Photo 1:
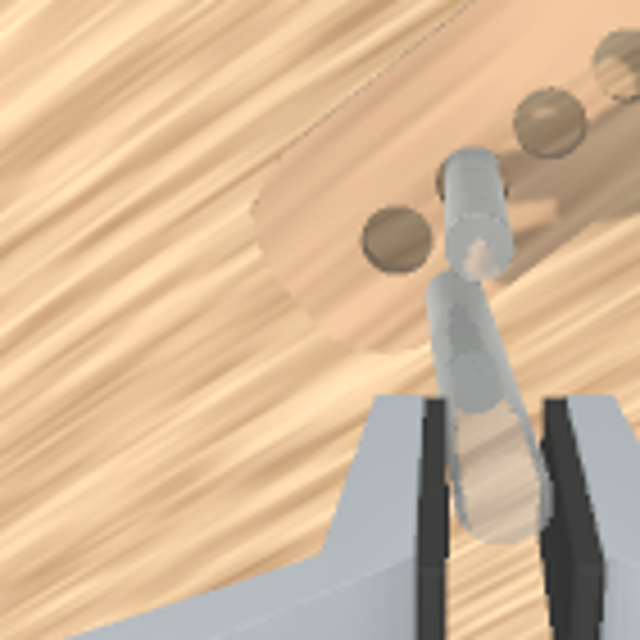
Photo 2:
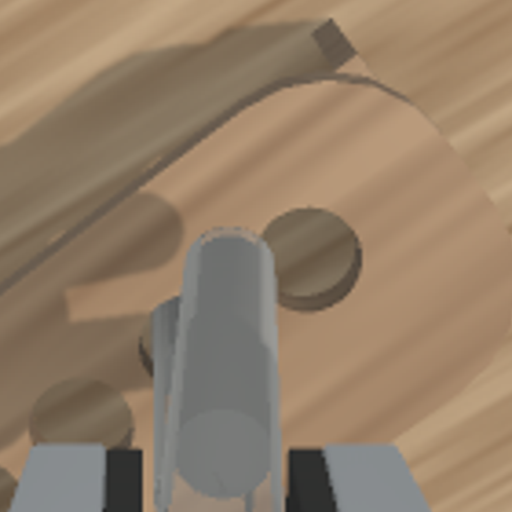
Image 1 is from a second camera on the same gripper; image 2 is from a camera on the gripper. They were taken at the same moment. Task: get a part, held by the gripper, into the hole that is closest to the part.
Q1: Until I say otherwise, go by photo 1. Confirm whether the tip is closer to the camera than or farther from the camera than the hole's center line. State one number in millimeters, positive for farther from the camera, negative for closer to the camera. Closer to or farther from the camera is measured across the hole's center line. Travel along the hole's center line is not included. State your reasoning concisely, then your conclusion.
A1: Photo 1: tip at (454, 296), hole at (397, 240)
Photo 2: tip at (229, 265), hole at (307, 260)
Let g be the gap along the axis, d the offset away from photo 1's camera, and s the offset to the right in photo 1
s ≈ 8.9 mm
In photo 1 it looks 6.2 mm out along the axis: 0.26 g + 0.96 d - 0.1 s = 6.2
In photo 2 it looks -1.7 mm out along the axis: 0.29 g - 0.88 d - 0.38 s = -1.7
Solving: g = 15.5 mm, d = 3.2 mm
Answer: 3.2

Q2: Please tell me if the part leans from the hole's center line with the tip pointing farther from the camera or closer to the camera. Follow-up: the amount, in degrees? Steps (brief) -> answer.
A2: If it were straight, the part would be seen about 17° from end-on
It's seen about 14° from end-on
Its rear end leans 17 - 14 = 3° closer to the camera, so its tip points farther from the camera
Answer: farther, 3 degrees

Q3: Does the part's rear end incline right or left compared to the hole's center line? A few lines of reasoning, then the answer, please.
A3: Tip at (454, 296)
50 mm back along its center line: (484, 419)
If it were straight, that would be at (455, 448)
The difference has a component of 25.8 px right
At about 10.26 px/mm, that's 25.8 / 10.26 = 2.5 mm
Its rear end leans asin(2.5 / 50) = 3° that way, so its tip points left
Answer: right

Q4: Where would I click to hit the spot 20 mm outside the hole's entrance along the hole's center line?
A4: (390, 278)

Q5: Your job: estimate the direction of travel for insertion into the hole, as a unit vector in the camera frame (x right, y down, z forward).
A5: [0.02, -0.37, 0.93]

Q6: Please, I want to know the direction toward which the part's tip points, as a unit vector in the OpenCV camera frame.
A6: [-0.04, -0.32, 0.95]

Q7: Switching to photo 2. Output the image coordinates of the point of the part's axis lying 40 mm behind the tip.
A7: (222, 462)

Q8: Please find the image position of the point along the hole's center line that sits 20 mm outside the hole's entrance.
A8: (327, 322)

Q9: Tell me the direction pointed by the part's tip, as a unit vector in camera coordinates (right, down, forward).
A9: [0.07, -0.43, 0.90]

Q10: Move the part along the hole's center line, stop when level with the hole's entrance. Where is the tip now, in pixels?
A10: (222, 221)

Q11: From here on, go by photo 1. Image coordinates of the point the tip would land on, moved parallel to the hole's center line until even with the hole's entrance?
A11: (454, 265)

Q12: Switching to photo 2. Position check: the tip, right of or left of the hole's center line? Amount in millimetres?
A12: left, 7.4 mm

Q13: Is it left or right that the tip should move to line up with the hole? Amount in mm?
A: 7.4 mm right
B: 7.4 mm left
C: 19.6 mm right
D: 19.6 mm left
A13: A
